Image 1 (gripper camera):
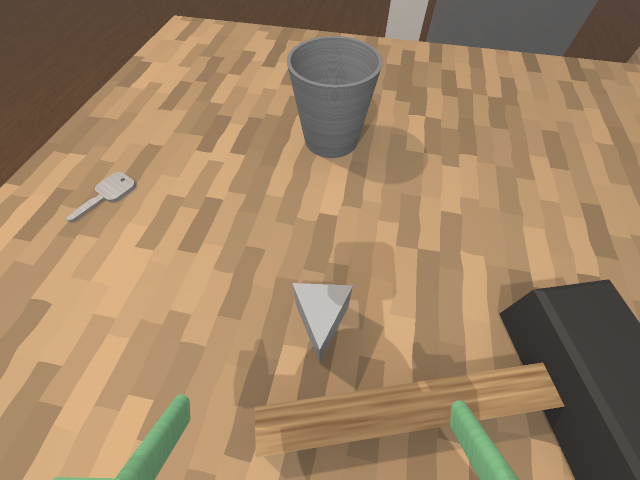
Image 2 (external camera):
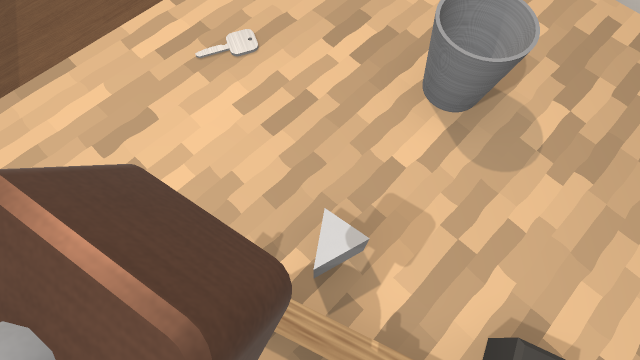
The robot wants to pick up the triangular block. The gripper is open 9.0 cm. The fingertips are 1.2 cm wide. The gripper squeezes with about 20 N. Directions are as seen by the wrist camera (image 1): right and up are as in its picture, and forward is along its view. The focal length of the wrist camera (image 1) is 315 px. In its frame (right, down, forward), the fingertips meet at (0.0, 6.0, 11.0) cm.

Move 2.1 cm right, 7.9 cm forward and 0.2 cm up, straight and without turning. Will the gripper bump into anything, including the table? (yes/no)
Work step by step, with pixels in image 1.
Path of the gripper's tip: (319, 410) to (354, 335)
Height above the table: 8.3 cm to 1.8 cm
Nothing is in the way.
Answer: no
